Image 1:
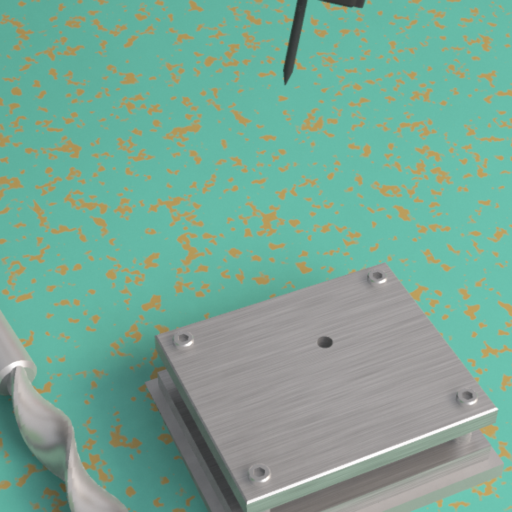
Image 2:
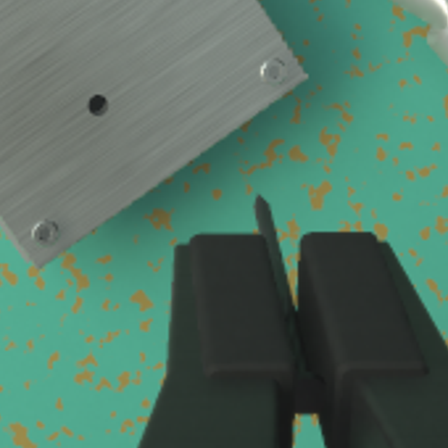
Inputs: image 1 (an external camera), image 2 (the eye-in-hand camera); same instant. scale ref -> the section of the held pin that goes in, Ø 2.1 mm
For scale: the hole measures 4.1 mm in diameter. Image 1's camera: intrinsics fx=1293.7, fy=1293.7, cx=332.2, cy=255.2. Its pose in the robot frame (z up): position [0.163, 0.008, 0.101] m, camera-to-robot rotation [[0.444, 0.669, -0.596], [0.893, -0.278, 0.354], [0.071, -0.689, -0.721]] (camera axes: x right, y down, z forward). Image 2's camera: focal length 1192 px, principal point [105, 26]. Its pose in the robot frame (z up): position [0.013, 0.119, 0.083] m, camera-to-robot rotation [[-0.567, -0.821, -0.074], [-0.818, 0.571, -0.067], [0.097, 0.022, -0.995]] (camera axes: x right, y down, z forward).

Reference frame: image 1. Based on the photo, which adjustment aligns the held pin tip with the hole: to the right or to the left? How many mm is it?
right, 11.0 mm
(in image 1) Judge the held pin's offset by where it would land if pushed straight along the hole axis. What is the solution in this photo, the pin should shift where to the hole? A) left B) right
B
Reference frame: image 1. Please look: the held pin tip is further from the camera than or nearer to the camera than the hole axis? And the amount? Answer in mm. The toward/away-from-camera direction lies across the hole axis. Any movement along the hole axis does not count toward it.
further, 2.3 mm
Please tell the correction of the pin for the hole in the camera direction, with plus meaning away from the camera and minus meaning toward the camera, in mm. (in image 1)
-2.3 mm
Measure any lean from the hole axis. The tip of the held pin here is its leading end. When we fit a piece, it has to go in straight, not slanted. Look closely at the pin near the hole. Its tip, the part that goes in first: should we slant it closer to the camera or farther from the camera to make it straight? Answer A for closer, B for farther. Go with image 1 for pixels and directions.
B
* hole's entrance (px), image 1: [324, 342]
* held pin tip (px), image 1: [285, 85]
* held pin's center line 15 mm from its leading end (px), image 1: [299, 16]
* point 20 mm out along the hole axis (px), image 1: [327, 284]
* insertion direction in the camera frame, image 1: [-0.04, 0.74, 0.68]
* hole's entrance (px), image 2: [98, 105]
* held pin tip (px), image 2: [258, 194]
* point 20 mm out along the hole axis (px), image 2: [113, 122]
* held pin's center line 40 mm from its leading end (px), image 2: [305, 393]
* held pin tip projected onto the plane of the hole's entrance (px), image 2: [155, 108]
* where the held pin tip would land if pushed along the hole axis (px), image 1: [280, 334]
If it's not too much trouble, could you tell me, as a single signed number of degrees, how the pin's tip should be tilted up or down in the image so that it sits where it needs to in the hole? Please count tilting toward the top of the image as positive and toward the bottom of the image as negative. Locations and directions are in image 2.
-17°
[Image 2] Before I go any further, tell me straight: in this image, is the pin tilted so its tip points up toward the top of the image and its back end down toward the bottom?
Yes
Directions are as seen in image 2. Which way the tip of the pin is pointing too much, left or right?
It points too much to the right.
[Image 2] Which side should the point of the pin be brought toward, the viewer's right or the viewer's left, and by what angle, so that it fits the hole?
The viewer's left, 8°
